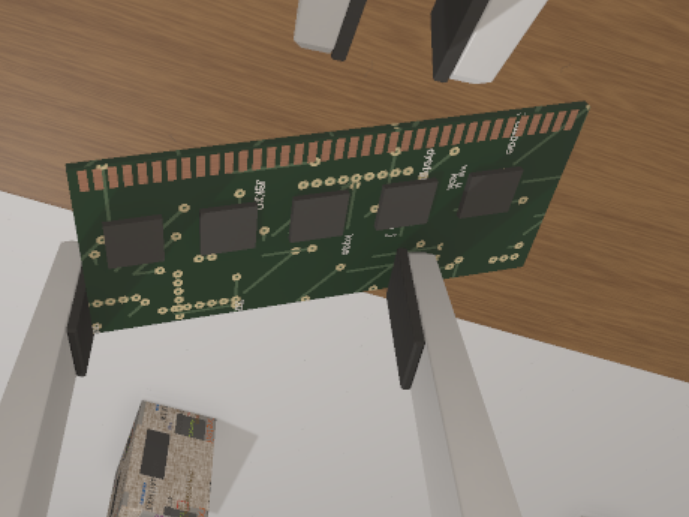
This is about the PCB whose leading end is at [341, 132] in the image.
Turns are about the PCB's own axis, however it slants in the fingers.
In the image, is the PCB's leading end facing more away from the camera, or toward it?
toward
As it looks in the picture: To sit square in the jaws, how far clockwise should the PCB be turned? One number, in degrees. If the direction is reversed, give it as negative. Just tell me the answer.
14
